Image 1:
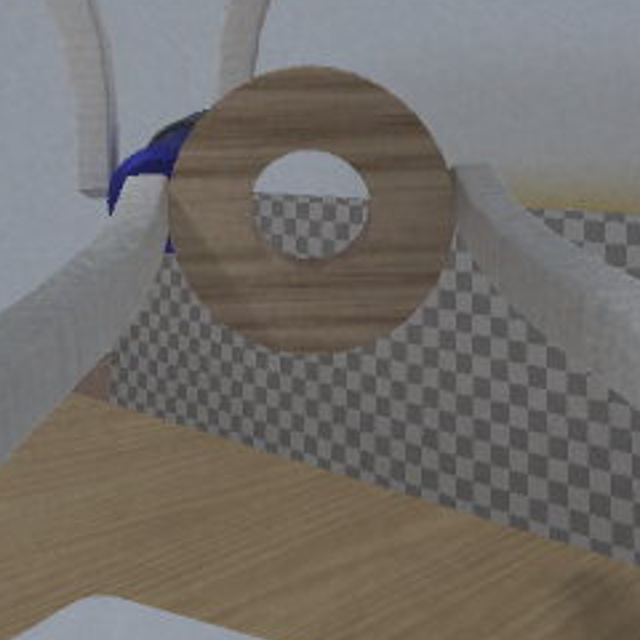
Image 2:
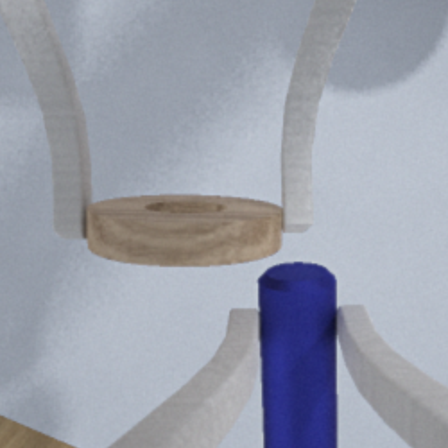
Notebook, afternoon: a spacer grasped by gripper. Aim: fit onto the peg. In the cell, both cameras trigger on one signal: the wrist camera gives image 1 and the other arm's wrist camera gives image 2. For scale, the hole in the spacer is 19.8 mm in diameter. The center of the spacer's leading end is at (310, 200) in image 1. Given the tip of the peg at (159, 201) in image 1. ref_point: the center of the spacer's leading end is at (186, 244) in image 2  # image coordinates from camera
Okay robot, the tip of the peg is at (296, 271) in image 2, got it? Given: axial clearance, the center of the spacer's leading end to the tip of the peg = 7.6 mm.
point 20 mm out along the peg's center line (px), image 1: (144, 217)
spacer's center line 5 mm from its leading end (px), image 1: (310, 206)
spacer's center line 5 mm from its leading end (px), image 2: (186, 224)
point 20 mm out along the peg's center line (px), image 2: (295, 190)
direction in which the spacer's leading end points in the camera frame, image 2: [-0.03, 0.99, 0.16]
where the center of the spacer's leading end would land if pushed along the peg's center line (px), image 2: (188, 274)
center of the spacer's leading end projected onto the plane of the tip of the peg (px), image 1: (308, 195)
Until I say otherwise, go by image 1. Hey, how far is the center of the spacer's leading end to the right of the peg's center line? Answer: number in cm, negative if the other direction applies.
+2.7
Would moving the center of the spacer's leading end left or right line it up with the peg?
left
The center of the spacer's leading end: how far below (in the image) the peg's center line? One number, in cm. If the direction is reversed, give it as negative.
-0.1
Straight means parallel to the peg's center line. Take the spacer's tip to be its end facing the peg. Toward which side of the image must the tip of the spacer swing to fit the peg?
Left
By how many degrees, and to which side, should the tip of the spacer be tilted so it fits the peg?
3° to the left
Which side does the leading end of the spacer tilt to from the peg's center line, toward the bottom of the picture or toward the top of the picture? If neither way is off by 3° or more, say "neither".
up
